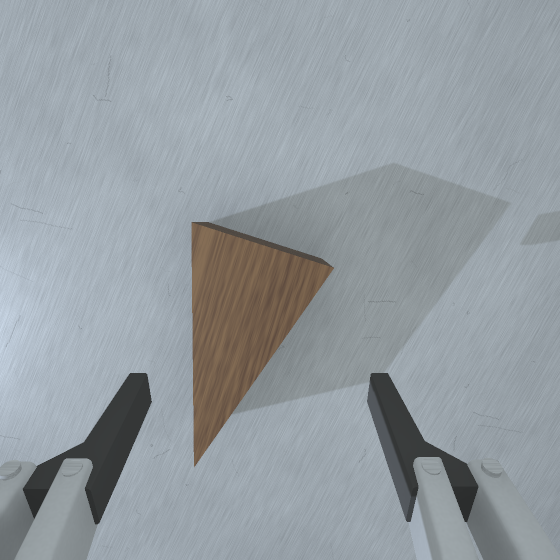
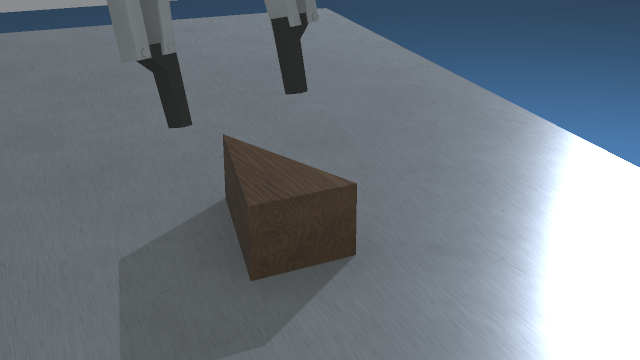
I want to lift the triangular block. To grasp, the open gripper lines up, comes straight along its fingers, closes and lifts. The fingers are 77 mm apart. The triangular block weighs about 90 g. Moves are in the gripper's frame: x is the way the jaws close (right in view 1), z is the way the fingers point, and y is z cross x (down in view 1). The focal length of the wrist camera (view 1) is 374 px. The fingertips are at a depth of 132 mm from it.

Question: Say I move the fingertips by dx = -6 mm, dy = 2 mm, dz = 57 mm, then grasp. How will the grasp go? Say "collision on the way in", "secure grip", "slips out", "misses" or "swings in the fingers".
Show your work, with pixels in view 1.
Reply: Open fingertips: (172, 314) and (329, 314)
Their height above the table: 24 mm
Way in: clear.
The fingers overlap it by 22 mm from their tips.
Width at the pads: 48 mm
Once gripped, the pads press on it about 15° from head-on.
Weight: about 90 g
Center of mass: (242, 312)
The pads can hold that.
Answer: secure grip
